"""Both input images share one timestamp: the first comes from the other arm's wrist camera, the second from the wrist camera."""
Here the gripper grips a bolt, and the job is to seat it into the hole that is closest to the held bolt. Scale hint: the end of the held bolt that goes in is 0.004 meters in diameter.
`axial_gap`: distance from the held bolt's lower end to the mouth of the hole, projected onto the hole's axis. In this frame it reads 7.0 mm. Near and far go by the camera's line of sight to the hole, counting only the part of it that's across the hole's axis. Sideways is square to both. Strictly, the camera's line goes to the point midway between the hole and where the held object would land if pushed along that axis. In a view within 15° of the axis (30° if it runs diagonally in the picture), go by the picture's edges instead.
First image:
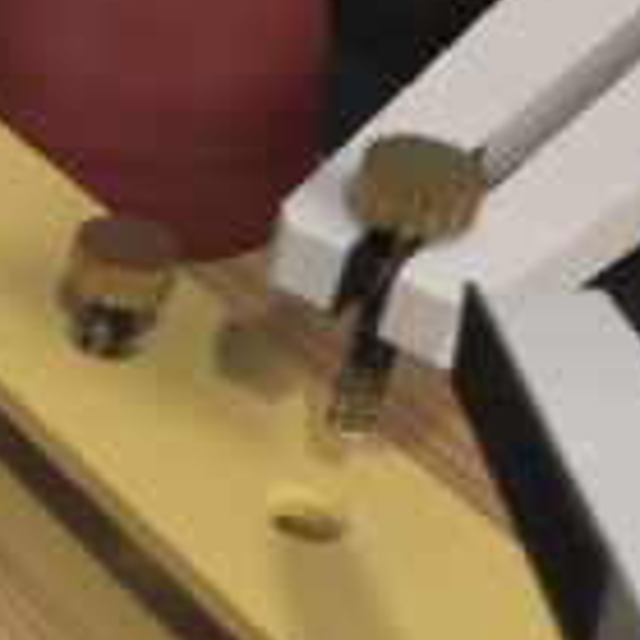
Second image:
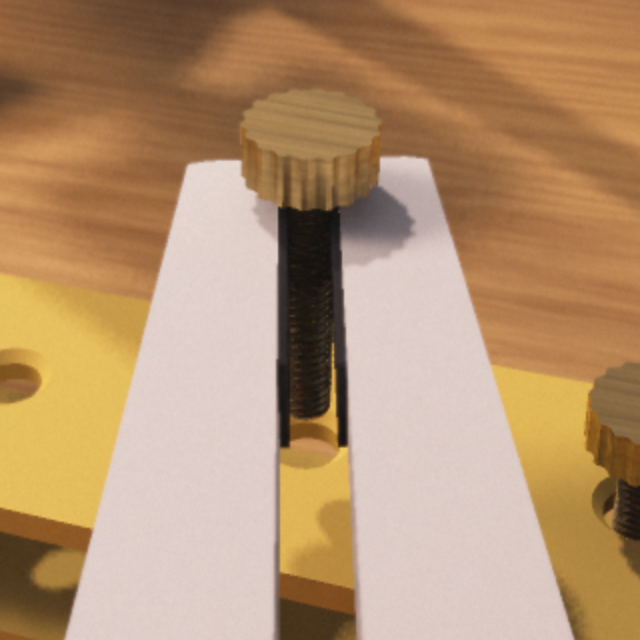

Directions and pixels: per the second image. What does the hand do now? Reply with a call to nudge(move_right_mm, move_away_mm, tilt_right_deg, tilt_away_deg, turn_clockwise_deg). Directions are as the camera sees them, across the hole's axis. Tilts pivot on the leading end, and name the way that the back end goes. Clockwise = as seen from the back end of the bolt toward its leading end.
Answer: nudge(0.0, 4.2, -2, -1, 0)
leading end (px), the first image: (350, 425)
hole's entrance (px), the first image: (304, 512)
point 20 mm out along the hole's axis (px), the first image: (370, 315)
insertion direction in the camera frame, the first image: [-0.14, 0.81, 0.57]
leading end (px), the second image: (305, 405)
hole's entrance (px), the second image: (306, 436)
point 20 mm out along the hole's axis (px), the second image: (300, 233)
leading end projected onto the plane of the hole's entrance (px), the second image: (306, 473)
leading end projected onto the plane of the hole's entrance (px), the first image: (327, 490)
